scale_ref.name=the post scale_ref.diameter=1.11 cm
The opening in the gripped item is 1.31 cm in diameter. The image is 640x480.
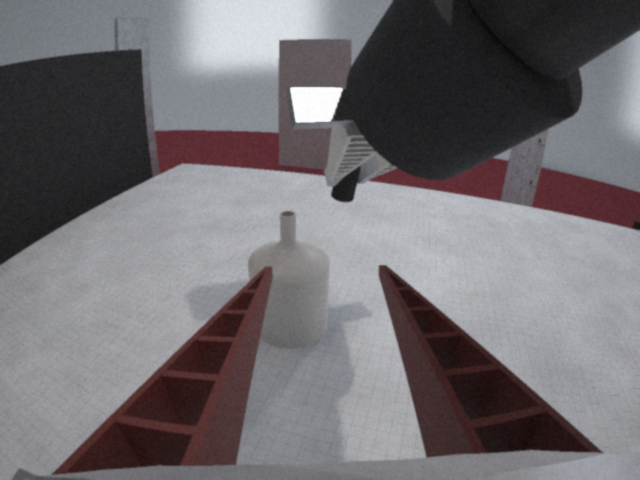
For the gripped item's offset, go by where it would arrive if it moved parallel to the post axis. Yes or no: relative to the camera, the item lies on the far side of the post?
Yes
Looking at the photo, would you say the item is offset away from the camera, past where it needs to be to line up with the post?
Yes
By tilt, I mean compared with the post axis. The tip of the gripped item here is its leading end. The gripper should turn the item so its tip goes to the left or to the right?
So the tip goes to the right.
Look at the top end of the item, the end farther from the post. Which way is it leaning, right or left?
Right
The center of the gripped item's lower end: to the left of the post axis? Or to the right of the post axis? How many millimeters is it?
right, 37.2 mm
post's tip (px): (287, 213)
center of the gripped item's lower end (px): (342, 197)
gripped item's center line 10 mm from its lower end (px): (344, 184)
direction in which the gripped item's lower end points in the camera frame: [-0.16, 0.82, 0.55]
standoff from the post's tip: 6.6 mm
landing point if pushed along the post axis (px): (341, 205)
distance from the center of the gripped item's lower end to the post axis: 40.6 mm
